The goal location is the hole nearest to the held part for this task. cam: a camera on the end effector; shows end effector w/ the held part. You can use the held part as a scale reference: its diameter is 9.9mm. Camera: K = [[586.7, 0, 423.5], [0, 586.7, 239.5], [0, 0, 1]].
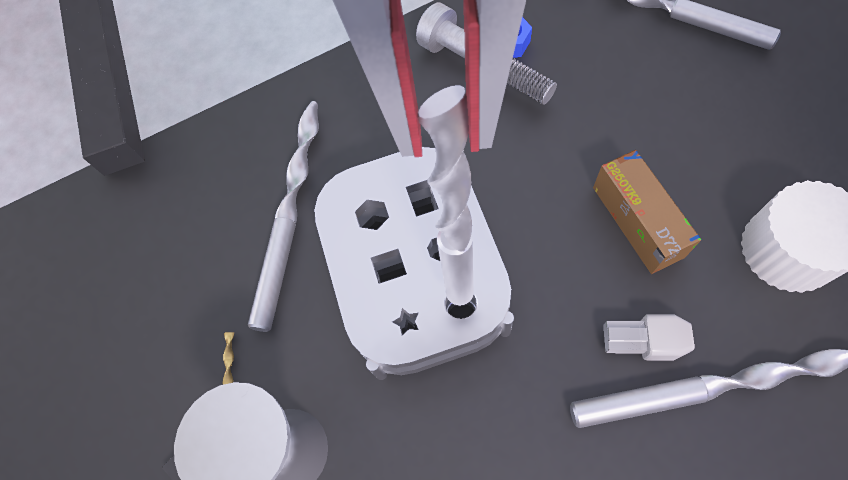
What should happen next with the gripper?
It's lined up and straight, so guide it straight in.
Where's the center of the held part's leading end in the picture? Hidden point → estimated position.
(459, 292)
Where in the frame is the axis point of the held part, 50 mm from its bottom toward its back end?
(454, 239)
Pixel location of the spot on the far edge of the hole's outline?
(459, 287)
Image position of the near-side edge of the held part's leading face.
(460, 303)
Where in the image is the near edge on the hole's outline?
(462, 318)
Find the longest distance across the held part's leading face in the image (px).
22 px
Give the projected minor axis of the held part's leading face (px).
21 px
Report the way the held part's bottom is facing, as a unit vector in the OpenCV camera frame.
[0.08, 0.38, 0.92]
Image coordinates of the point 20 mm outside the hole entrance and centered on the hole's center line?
(459, 286)
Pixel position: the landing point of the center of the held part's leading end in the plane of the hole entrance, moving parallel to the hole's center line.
(460, 304)
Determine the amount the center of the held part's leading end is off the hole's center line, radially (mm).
0.4 mm
